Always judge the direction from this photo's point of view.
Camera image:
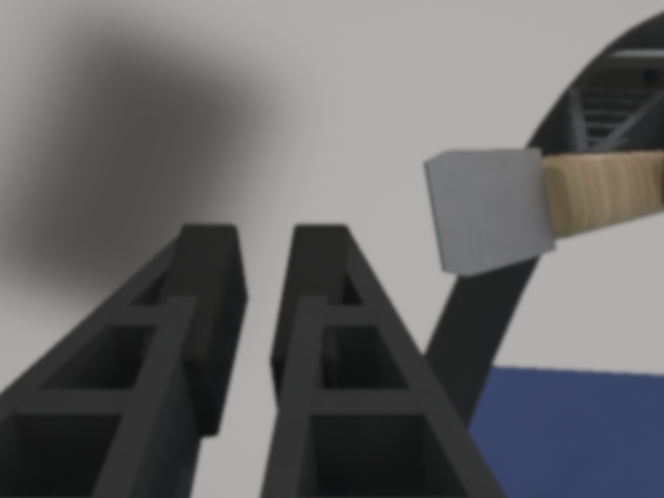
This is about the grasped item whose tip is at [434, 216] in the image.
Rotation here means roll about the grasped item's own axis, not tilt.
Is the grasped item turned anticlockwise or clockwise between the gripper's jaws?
Anticlockwise
